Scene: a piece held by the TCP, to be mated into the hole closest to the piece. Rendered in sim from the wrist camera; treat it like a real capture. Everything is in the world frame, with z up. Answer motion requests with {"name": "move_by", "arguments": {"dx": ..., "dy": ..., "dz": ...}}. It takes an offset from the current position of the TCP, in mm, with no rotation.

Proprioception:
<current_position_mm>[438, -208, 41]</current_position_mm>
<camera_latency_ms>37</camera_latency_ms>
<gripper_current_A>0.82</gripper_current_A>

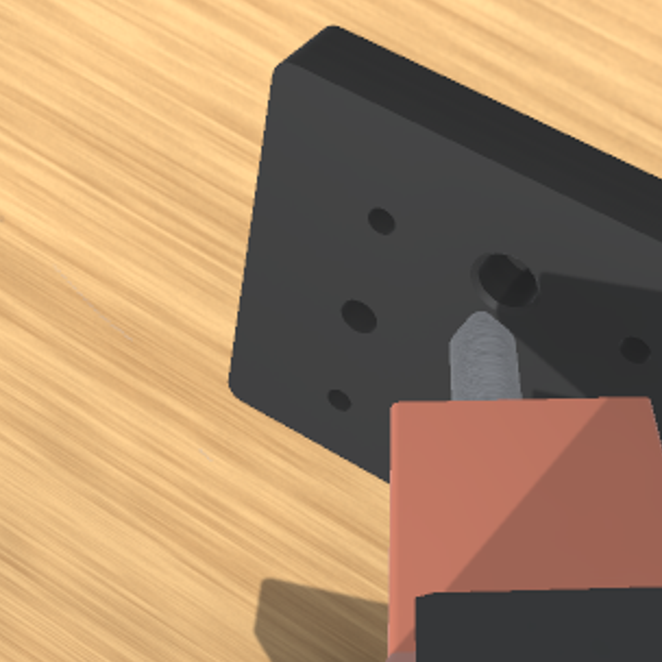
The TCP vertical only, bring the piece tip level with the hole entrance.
{"name": "move_by", "arguments": {"dx": 0, "dy": 0, "dz": -7}}

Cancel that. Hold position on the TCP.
{"name": "move_by", "arguments": {"dx": 0, "dy": 0, "dz": 0}}
